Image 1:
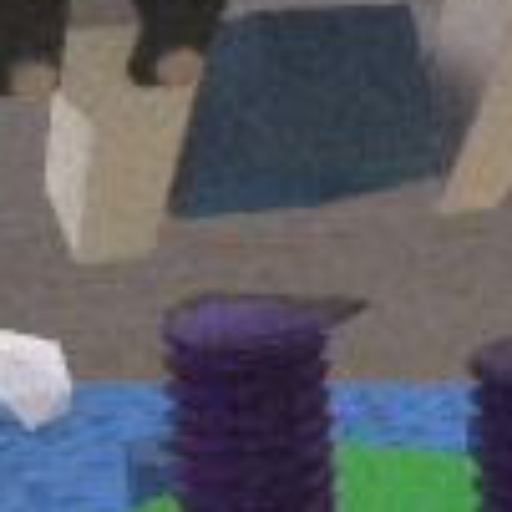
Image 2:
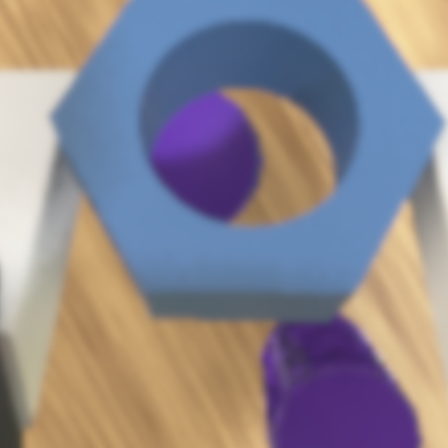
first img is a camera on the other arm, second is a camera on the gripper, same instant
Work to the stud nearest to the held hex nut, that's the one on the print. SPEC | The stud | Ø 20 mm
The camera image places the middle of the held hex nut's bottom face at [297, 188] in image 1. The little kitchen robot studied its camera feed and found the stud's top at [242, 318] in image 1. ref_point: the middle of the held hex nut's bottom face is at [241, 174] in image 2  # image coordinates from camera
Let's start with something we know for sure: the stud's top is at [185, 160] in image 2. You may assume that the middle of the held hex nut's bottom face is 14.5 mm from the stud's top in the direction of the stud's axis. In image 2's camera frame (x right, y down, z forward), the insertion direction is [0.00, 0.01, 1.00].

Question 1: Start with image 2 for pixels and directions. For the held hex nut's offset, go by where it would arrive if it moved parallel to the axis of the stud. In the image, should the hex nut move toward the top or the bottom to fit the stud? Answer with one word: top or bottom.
top
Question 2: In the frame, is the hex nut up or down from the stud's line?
It's down from the line in the frame.
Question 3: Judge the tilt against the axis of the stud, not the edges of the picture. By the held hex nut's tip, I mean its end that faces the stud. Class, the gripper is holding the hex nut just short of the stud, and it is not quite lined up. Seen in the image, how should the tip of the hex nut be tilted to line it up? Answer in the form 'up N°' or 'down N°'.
up 18°
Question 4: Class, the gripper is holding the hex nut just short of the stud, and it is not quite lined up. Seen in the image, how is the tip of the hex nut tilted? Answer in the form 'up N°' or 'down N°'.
down 18°
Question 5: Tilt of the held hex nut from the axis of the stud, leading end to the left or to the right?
Left
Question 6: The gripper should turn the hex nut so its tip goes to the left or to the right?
So the tip goes to the right.
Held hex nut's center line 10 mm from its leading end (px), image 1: [285, 102]
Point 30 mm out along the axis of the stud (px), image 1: [226, 57]
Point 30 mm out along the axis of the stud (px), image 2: [164, 157]
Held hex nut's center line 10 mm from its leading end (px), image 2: [246, 144]
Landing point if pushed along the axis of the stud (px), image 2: [241, 174]
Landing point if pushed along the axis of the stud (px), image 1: [304, 312]
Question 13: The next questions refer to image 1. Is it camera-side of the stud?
No.
